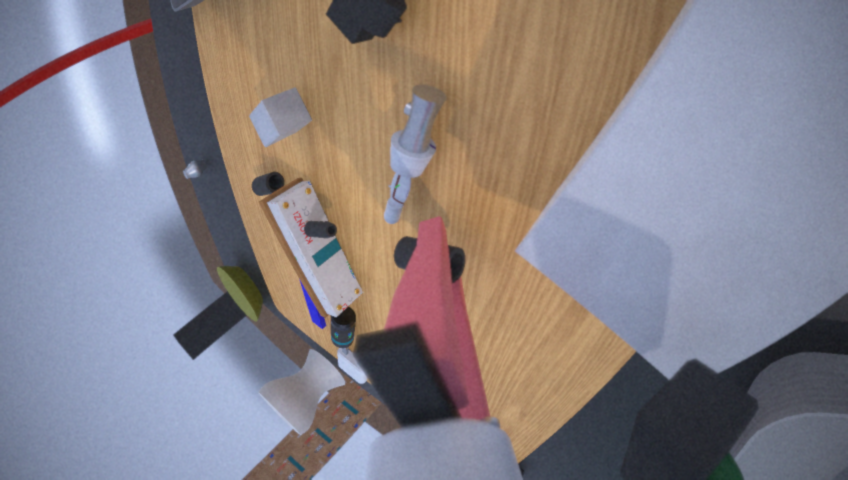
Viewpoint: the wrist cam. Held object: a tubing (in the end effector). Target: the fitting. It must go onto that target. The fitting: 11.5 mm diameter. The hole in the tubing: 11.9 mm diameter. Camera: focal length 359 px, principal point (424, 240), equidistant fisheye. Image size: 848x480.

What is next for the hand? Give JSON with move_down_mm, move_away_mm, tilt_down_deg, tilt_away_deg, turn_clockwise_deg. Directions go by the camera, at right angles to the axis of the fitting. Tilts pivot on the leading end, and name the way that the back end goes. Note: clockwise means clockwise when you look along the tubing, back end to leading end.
{"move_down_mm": -8.9, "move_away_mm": -0.7, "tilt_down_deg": -6, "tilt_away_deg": -5, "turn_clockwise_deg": 0}
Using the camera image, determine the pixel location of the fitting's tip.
(331, 230)
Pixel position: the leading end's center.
(404, 252)
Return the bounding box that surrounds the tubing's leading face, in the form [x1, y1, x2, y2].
[393, 236, 414, 268]
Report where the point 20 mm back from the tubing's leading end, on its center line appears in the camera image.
(436, 260)
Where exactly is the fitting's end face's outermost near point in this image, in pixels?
(325, 229)
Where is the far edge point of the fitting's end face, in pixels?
(337, 230)
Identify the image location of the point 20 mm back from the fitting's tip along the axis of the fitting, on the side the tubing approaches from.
(350, 231)
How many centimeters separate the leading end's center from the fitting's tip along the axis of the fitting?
6.51 cm
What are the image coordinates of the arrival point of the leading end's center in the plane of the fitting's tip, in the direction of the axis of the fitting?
(331, 244)
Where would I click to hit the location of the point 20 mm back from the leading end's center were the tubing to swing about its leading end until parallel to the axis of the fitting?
(435, 255)
